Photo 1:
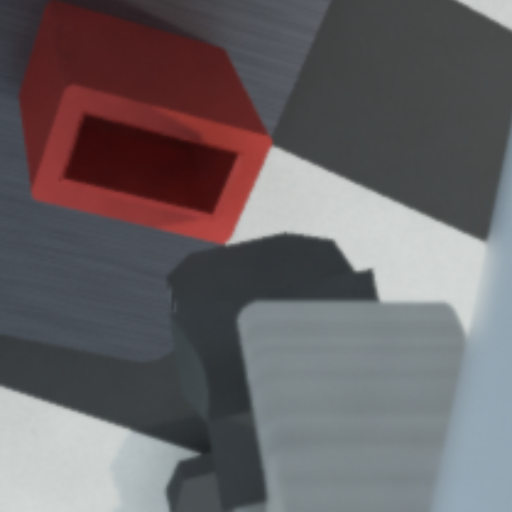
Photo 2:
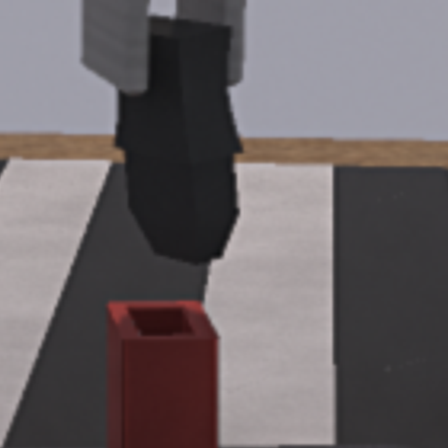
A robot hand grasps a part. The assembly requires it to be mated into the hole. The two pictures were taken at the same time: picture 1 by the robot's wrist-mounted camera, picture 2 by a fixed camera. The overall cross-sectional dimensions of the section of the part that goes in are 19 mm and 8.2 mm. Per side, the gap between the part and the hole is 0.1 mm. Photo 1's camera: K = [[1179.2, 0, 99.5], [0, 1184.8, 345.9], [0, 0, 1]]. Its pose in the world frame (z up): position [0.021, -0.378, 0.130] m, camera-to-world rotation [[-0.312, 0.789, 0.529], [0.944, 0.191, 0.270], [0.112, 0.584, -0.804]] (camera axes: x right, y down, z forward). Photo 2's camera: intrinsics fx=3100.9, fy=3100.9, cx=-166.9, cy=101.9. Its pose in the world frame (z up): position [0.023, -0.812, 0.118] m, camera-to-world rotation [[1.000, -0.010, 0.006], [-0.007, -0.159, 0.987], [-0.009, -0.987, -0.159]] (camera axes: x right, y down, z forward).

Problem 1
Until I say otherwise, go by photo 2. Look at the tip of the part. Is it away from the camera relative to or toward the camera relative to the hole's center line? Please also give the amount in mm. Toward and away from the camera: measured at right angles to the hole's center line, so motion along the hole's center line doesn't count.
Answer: 12.4 mm away

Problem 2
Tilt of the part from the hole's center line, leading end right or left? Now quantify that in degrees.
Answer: 5.8 degrees right

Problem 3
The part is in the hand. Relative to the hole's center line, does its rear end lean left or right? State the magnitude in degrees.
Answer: 5.8 degrees left

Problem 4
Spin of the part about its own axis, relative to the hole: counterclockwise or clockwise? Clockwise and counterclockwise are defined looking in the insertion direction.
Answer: counterclockwise

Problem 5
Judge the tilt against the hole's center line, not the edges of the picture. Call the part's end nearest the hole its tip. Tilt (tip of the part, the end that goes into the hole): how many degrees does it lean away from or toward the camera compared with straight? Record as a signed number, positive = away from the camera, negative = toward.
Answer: 2.3°

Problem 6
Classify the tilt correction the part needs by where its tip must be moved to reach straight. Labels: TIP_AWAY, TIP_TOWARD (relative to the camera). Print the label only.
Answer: TIP_TOWARD

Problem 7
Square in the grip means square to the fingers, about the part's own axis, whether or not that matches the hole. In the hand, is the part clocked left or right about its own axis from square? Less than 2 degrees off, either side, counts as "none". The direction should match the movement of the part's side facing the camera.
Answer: right

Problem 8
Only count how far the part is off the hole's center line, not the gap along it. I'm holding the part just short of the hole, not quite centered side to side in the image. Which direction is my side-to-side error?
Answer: Rightward.

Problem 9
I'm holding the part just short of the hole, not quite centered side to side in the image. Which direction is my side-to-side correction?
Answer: Leftward.
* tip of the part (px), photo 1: [239, 261]
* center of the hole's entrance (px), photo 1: [151, 168]
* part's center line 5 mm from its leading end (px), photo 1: [249, 280]
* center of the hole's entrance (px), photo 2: [162, 320]
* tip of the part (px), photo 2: [187, 256]
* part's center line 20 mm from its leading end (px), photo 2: [176, 134]
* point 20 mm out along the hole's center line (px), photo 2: [163, 194]
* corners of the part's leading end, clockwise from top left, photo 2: [154, 254], [179, 247], [221, 258], [196, 265]
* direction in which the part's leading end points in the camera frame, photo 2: [0.11, 0.98, 0.19]
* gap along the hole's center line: 7.6 mm
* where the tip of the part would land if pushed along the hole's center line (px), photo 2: [187, 302]
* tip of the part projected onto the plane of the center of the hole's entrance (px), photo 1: [226, 228]
